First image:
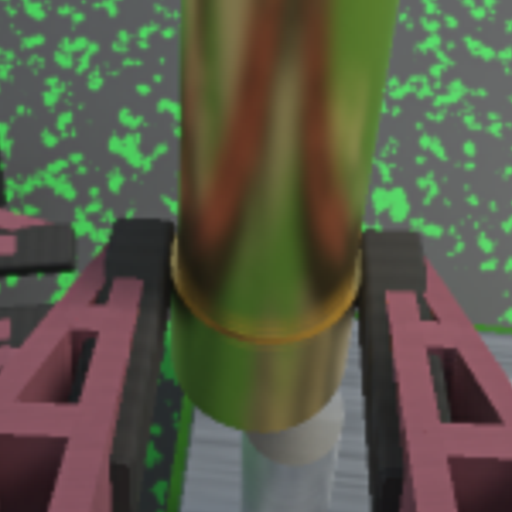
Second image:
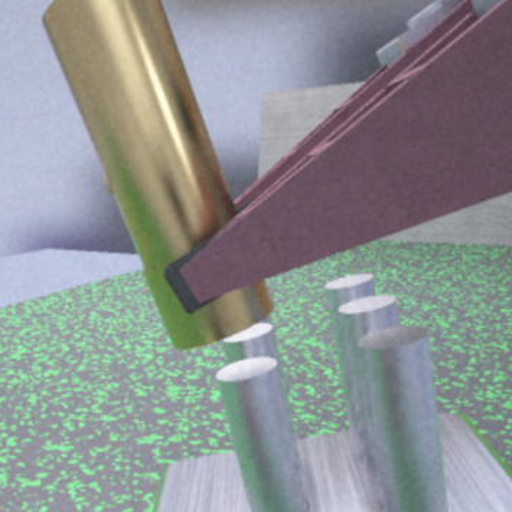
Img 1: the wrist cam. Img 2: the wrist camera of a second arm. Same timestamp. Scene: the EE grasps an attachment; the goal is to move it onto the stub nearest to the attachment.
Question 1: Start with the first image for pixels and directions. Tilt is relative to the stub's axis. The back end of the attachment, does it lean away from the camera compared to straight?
Yes

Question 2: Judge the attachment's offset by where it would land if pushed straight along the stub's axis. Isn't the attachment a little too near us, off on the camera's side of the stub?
No

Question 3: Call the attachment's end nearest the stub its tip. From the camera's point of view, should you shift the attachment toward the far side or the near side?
The near side

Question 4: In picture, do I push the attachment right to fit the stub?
Yes

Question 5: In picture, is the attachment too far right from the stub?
No
